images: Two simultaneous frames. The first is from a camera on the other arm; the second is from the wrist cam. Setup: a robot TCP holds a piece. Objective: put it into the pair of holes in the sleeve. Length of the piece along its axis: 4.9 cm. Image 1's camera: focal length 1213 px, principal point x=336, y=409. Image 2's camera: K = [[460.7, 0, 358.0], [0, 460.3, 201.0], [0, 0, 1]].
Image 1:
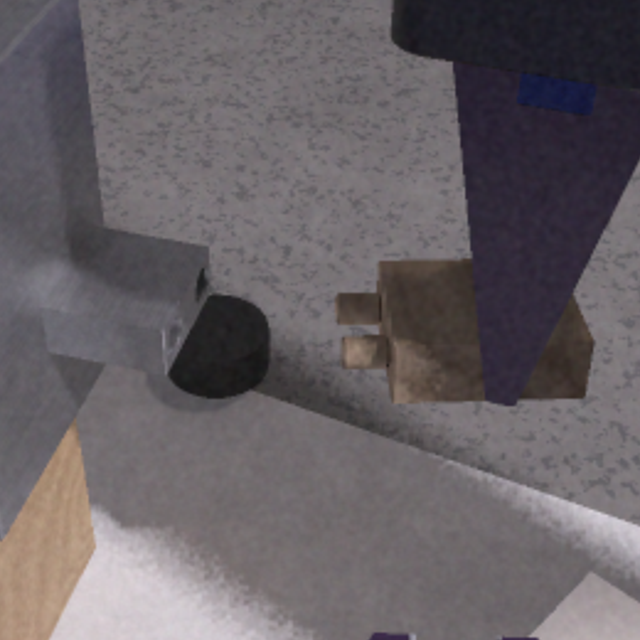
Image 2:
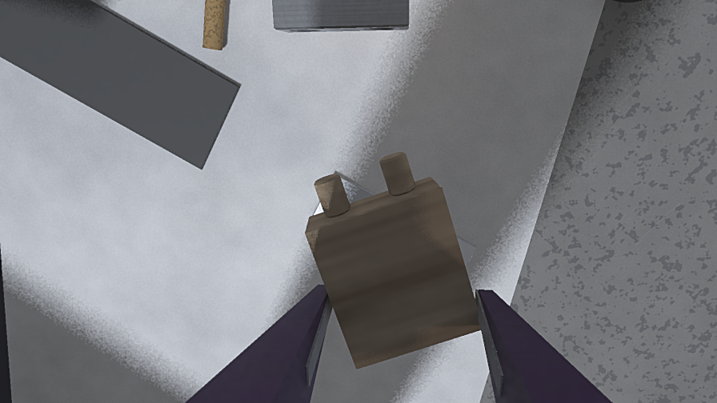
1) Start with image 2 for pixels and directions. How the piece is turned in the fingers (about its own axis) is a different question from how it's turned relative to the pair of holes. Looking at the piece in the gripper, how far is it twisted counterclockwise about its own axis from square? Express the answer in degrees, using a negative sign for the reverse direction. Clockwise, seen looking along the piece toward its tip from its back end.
-8
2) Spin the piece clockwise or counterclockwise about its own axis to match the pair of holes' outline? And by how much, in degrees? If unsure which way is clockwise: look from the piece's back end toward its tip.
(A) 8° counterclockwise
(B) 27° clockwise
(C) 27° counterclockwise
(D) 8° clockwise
A
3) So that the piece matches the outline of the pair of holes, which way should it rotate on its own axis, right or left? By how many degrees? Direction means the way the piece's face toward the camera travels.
left, 8°
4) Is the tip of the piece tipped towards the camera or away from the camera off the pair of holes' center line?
away
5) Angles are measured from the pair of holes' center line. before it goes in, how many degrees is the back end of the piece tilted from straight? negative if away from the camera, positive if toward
+3°
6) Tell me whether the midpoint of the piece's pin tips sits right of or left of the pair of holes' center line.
right
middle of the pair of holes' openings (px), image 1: x=188, y=309
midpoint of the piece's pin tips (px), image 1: x=338, y=330
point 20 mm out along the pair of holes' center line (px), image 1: x=280, y=327
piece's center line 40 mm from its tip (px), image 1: x=527, y=326
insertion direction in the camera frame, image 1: [-0.97, -0.19, 0.15]
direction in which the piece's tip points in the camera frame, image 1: [-1.00, 0.03, -0.06]
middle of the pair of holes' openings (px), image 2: x=344, y=29
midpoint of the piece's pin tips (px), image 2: x=358, y=166
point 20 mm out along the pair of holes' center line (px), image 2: x=346, y=118
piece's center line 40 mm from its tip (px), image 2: x=405, y=306
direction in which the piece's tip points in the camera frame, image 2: [-0.31, -0.92, -0.23]
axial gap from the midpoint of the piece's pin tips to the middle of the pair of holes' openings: 31.9 mm
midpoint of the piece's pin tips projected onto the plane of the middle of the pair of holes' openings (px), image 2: x=356, y=29
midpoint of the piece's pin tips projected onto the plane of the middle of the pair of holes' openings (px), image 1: x=193, y=303
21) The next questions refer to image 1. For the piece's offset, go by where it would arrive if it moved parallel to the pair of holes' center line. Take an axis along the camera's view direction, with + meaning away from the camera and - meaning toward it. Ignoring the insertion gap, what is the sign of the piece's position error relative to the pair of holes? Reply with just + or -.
+
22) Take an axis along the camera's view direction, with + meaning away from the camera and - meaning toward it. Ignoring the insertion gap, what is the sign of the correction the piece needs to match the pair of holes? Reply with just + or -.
-
